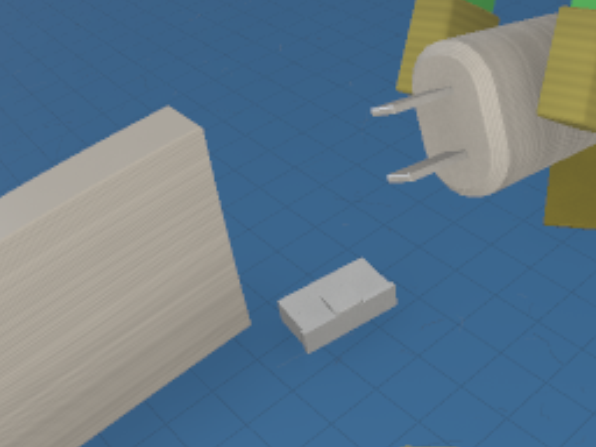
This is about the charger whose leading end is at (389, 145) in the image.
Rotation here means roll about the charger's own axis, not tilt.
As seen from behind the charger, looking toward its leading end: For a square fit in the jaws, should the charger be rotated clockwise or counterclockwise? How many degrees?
counterclockwise, 15°
